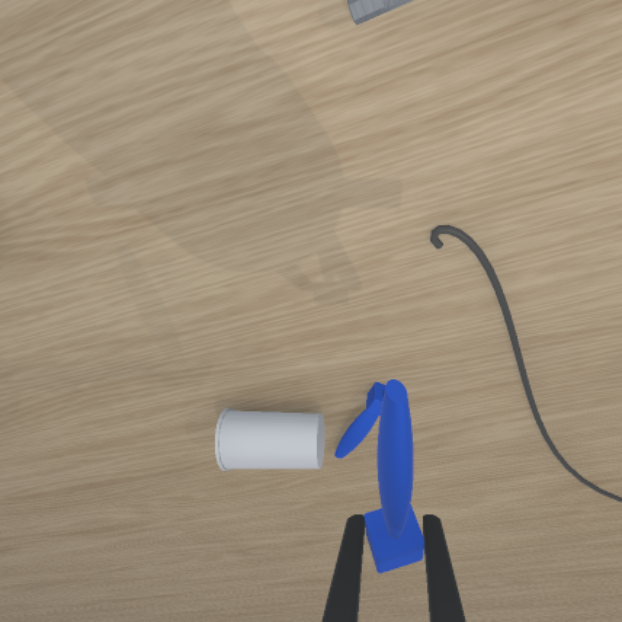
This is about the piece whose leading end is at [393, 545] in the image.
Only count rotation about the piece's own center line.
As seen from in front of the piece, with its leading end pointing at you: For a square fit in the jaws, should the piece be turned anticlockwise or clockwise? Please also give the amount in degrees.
anticlockwise, 18°

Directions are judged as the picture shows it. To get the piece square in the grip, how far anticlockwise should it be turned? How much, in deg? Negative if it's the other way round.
-18

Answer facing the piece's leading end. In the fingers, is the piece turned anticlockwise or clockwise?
clockwise

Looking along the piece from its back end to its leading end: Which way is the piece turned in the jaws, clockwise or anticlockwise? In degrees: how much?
anticlockwise, 18°
